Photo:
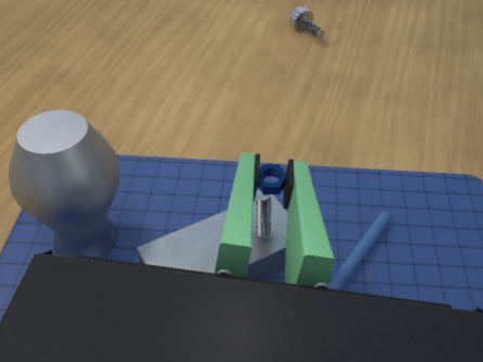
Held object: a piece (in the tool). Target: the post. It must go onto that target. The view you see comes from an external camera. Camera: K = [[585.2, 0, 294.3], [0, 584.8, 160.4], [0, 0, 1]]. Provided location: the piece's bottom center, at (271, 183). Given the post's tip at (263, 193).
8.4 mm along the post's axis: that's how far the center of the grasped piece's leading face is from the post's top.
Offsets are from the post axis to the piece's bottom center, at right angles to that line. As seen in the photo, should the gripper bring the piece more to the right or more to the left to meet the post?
It should bring it more to the left.
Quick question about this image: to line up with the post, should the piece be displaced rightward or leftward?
It should be displaced leftward.
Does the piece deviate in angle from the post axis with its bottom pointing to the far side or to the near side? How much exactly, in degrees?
Far side, 10°
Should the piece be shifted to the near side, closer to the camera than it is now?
No
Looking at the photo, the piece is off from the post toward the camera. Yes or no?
Yes
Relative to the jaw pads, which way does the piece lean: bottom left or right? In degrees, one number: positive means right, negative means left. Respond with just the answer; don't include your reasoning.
9
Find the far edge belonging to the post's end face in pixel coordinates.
(263, 188)
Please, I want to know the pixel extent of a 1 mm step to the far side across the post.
1.5
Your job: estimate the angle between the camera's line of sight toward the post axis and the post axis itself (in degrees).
43°
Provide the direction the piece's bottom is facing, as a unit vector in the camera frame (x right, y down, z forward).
[-0.03, 0.59, 0.80]
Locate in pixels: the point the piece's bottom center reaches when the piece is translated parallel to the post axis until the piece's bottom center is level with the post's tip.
(270, 195)
